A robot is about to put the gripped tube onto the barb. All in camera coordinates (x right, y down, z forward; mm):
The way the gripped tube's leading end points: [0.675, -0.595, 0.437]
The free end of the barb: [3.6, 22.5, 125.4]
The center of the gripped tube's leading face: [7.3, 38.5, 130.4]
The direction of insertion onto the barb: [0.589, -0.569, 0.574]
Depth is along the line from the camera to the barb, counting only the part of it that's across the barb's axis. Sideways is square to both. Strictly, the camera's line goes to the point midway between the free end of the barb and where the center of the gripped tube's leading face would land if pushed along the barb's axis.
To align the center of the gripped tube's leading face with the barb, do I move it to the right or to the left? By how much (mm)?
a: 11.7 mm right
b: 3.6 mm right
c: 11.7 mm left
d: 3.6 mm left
c
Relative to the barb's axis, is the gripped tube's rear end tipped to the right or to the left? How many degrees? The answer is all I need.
Left, 4°
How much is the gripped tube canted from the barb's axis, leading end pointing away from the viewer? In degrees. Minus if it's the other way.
-8
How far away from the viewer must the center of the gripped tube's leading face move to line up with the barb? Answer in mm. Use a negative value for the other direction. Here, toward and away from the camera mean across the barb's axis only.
-11.8
